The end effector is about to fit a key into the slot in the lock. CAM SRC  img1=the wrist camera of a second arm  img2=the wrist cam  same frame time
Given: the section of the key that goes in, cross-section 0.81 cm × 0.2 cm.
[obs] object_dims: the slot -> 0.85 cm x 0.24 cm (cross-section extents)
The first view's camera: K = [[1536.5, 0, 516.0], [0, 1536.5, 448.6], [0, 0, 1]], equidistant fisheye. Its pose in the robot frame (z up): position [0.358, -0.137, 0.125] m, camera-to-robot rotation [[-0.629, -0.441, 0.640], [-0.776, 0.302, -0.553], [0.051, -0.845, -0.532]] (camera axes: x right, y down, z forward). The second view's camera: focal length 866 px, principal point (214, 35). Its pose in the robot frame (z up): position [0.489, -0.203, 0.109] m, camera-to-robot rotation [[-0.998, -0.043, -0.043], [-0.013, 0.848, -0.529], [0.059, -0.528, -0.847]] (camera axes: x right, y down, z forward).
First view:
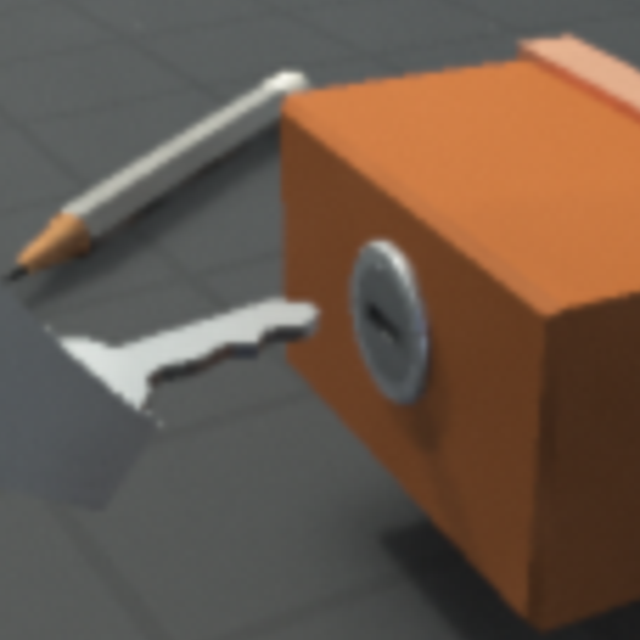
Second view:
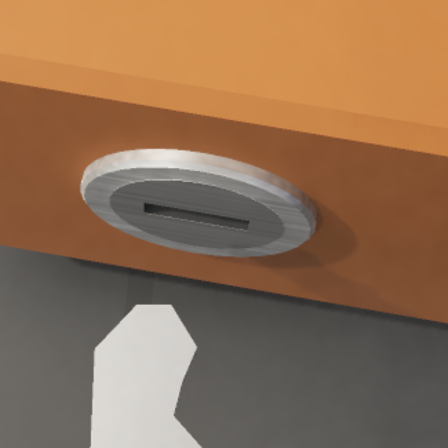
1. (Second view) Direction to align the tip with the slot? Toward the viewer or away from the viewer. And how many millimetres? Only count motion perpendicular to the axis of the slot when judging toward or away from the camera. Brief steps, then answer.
The second view: tip at (153, 308), slot at (196, 216)
The first view: tip at (312, 315), slot at (384, 324)
Let g be the gap along the axis, d the offset away from the second view's camera, and s the offset to the right in the second view
s ≈ -1.9 mm
In the second view it looks 7.0 mm out along the axis: 0.94 g + 0.34 d = 7.0
In the first view it looks -2.9 mm across the axis (down is positive): 0.84 d + 0.54 s = -2.9
Solving: g = 8.3 mm, d = -2.2 mm
Final answer: 2.2 mm away

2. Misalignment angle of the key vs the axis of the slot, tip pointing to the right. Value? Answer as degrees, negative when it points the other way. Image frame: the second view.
-11

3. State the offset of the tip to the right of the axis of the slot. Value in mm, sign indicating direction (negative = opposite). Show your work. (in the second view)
Tip at (153, 308), slot at (196, 216)
Gap along the axis ≈ 8.3 mm
Pushed straight in, it lands at (174, 202)
Its miss has a component of 24.1 px to the left
Scale that way ≈ 12.68 px/mm
Offset = 24.1 / 12.68 = 1.9 mm
Final answer: -1.9
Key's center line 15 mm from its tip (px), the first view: (199, 351)
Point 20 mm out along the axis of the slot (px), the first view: (222, 362)
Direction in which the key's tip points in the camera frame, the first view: [0.75, -0.30, 0.59]
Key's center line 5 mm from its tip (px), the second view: (153, 381)
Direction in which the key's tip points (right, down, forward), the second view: [-0.03, -0.84, 0.54]
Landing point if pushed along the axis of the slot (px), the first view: (377, 300)

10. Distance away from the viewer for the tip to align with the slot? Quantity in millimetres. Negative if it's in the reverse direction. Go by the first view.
-0.4

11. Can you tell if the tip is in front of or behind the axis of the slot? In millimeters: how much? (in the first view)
0.4 mm behind
